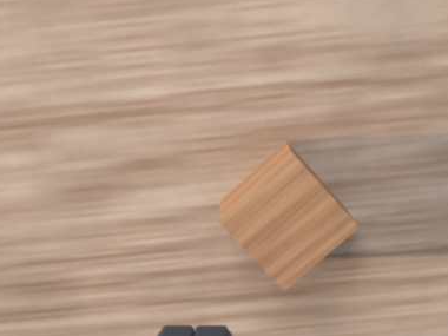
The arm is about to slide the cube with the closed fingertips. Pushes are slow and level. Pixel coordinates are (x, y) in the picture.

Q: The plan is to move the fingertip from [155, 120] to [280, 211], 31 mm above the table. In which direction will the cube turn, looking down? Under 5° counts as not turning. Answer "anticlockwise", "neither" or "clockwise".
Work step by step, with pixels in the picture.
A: In the picture, it goes mostly right.
The center of mass is at [285, 211]. Projected to the push's height, it's at [286, 217].
The push's line passes through the center of mass.
Pushing right, through the center of mass, slides it with almost no turn.
Answer: neither
